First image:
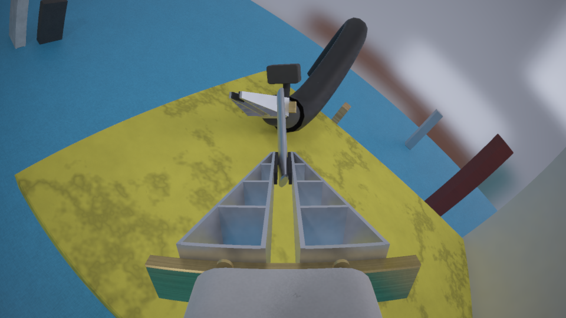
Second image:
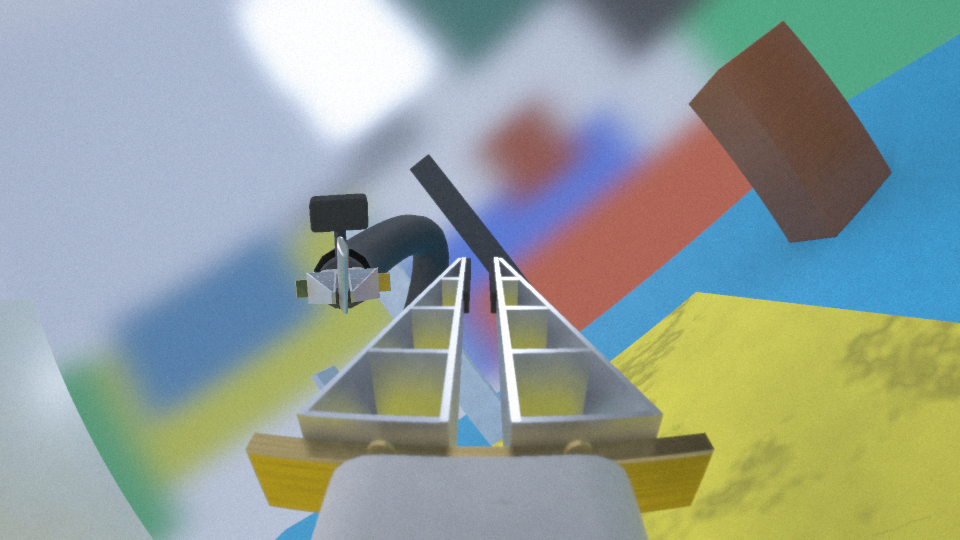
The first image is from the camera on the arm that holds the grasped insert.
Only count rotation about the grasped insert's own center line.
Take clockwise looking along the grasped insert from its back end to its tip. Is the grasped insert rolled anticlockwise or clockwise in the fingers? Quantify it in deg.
14° clockwise

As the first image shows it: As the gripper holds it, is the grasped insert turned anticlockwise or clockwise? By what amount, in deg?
14° clockwise

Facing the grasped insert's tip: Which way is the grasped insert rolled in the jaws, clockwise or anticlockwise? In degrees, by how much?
14° anticlockwise

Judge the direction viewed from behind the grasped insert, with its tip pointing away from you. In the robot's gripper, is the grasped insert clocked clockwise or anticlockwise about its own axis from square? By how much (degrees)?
14° clockwise
